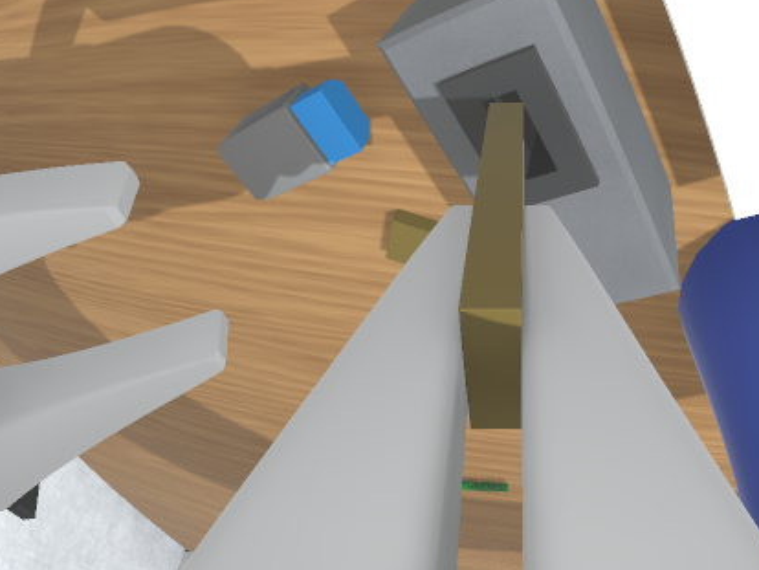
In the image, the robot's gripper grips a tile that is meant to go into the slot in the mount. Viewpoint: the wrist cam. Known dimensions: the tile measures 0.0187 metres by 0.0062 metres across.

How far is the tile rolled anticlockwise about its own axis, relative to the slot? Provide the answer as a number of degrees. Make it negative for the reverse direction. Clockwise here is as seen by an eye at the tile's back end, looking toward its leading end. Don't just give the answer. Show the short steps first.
Across its leading end, its midline runs from (490, 148) to (523, 148)
Matched to the slot, that would run from (492, 154) to (521, 142)
So it's rolled about 25° clockwise
Final answer: -25
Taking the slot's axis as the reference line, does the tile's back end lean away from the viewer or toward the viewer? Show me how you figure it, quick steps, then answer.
If it were straight, the tile would be seen about 34° from end-on
It's seen about 24° from end-on
Its back end leans 34 - 24 = 10° toward the viewer, so its leading end points away from the viewer
Final answer: Toward
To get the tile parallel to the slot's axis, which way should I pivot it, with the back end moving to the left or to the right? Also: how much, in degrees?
5 degrees left
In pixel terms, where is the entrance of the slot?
(520, 137)
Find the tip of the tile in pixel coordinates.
(507, 148)
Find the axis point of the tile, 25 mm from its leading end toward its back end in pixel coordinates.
(502, 214)
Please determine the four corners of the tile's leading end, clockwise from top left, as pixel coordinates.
(489, 102), (523, 102), (523, 191), (491, 191)
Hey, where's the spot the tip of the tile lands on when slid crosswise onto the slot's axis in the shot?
(517, 150)
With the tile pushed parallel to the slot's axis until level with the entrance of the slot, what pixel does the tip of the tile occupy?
(510, 135)
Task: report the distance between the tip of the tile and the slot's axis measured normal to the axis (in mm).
2.0
